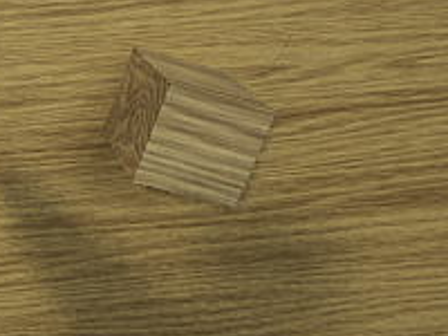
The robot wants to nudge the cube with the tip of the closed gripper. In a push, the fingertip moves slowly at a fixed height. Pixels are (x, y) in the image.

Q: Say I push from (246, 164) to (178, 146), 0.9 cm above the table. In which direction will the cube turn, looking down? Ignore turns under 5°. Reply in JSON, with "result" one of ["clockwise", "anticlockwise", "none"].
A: {"result": "clockwise"}
